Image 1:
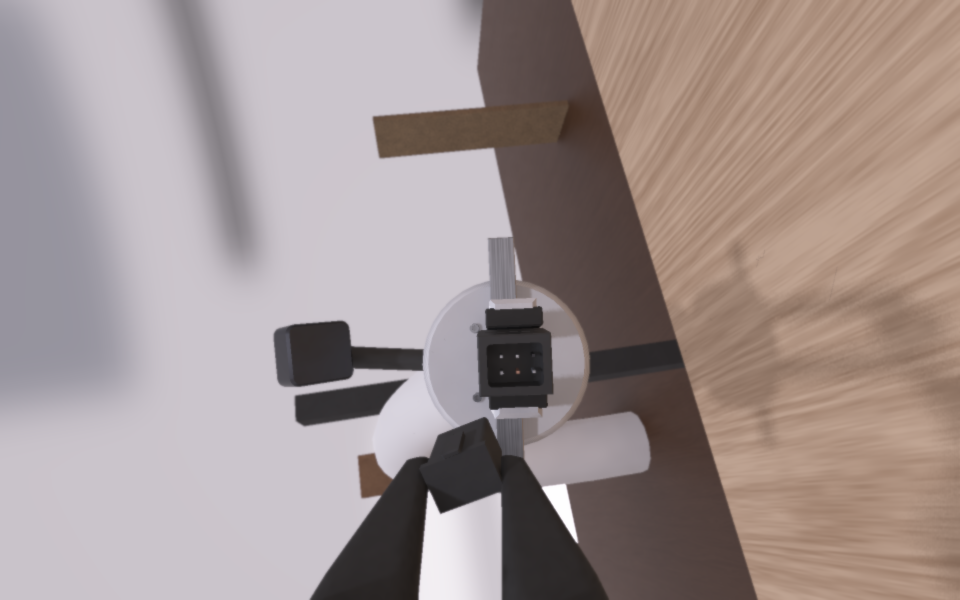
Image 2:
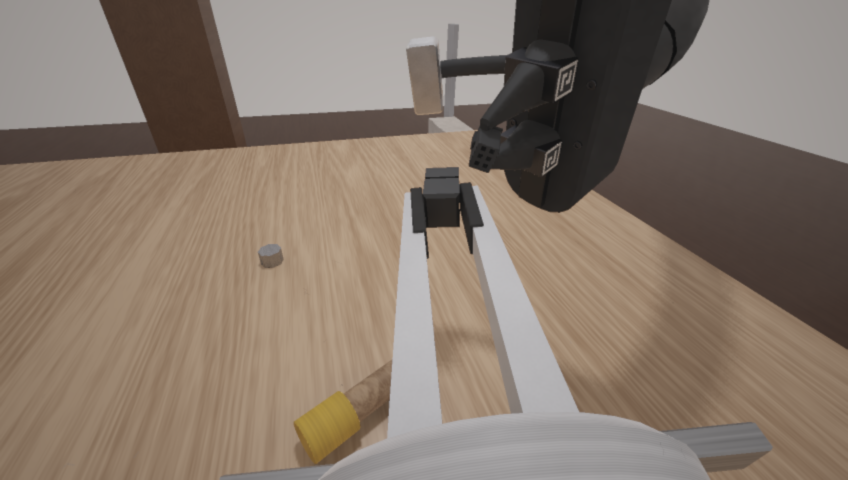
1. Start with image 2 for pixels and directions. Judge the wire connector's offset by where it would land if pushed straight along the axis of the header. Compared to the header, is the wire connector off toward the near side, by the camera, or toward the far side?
Toward the near side, 12 mm.

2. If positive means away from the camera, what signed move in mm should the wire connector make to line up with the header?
+12 mm

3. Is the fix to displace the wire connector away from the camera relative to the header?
Yes

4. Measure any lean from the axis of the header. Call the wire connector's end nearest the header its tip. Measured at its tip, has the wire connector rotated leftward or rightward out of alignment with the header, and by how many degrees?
Leftward, 7°

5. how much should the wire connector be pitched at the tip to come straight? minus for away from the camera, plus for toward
+3°

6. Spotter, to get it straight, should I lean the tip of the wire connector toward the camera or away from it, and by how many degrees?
Toward the camera, 3°

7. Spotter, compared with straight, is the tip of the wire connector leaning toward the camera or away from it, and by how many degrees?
Away from the camera, 3°

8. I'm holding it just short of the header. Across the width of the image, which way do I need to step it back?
To the left.

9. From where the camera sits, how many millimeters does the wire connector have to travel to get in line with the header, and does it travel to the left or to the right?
20 mm, to the left

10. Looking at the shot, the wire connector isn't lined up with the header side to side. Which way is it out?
Right
